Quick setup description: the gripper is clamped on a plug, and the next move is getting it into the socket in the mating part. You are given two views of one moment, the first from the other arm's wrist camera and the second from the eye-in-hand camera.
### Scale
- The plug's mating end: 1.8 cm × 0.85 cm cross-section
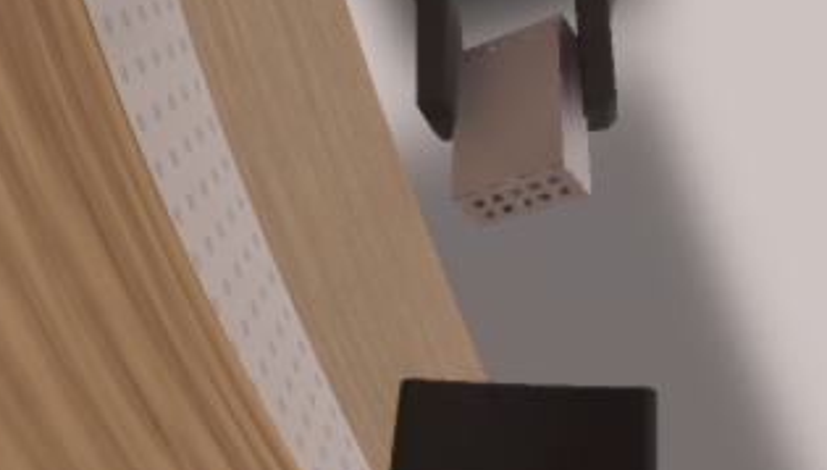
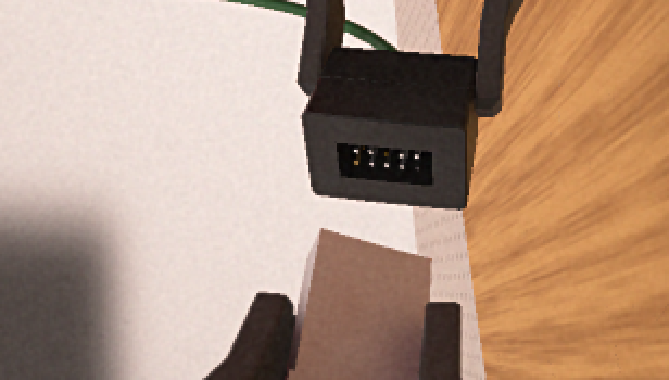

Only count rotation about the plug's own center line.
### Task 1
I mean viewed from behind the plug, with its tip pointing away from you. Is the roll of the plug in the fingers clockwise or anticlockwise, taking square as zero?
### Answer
Clockwise
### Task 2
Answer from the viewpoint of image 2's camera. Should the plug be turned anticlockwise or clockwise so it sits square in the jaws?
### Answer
Anticlockwise
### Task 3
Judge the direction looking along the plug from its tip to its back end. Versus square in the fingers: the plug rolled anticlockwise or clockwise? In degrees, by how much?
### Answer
22 degrees anticlockwise
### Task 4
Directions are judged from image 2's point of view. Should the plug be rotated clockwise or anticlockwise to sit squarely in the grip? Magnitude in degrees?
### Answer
22 degrees anticlockwise
